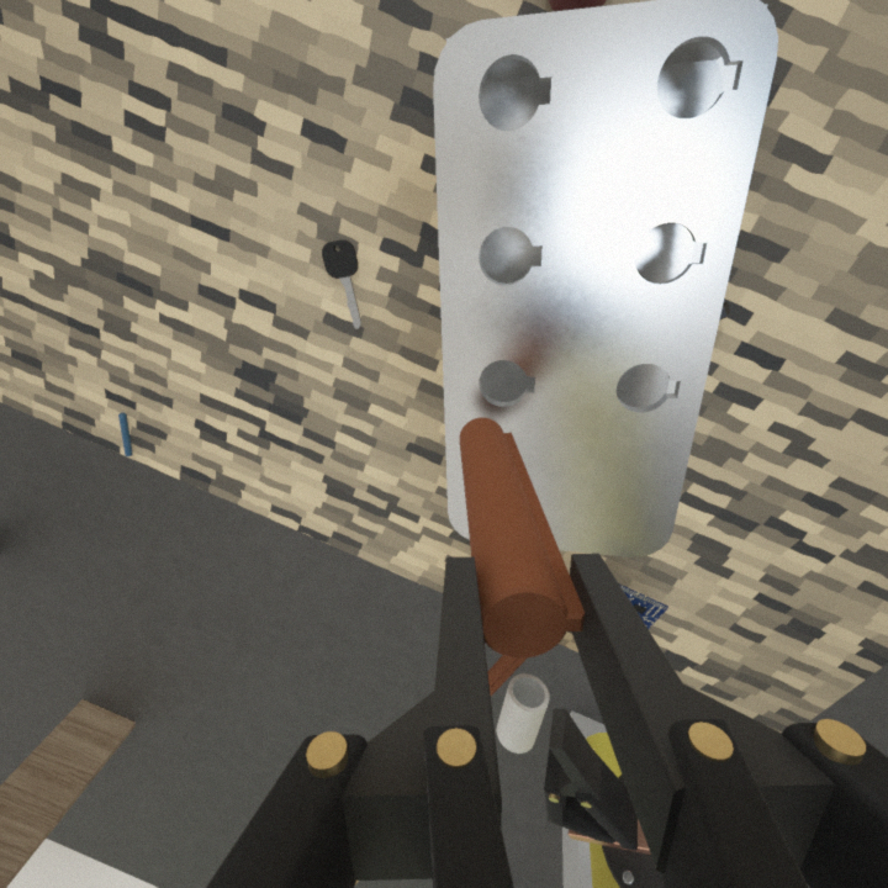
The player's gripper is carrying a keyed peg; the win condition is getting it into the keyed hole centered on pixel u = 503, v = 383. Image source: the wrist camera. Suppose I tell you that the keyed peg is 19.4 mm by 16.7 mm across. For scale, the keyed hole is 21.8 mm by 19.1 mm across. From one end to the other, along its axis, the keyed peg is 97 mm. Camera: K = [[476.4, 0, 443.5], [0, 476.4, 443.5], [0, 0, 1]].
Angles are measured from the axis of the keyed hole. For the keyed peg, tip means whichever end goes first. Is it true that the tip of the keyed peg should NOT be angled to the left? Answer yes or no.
yes
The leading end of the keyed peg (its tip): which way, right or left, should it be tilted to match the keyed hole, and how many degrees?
Right, 10°
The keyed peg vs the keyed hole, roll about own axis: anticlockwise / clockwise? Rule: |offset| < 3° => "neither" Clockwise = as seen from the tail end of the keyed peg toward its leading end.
neither
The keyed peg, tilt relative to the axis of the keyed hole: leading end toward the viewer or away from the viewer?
away
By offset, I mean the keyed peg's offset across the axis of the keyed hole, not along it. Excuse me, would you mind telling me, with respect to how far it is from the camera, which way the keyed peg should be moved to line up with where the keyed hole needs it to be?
Nearer the camera
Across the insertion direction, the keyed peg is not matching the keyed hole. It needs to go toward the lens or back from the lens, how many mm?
Toward the lens, 16.1 mm.
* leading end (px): (481, 438)
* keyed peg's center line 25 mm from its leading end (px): (487, 465)
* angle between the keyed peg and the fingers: 0°
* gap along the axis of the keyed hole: 18.4 mm
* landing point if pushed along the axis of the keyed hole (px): (487, 418)
